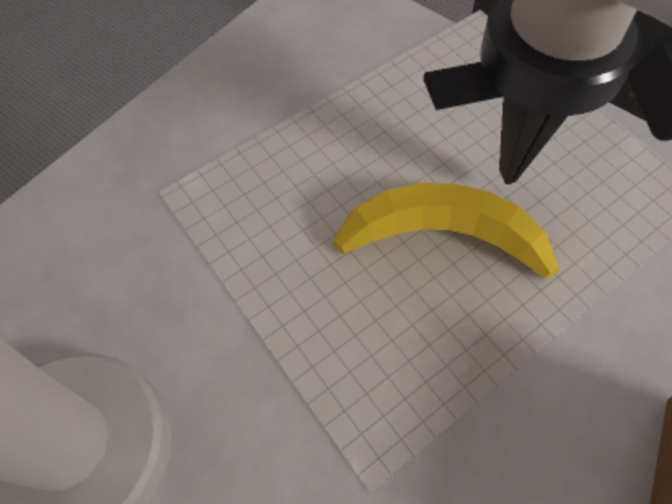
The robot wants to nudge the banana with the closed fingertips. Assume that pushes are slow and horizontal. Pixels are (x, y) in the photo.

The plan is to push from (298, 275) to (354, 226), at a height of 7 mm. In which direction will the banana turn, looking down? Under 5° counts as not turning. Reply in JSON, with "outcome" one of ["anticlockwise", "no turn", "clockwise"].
{"outcome": "clockwise"}
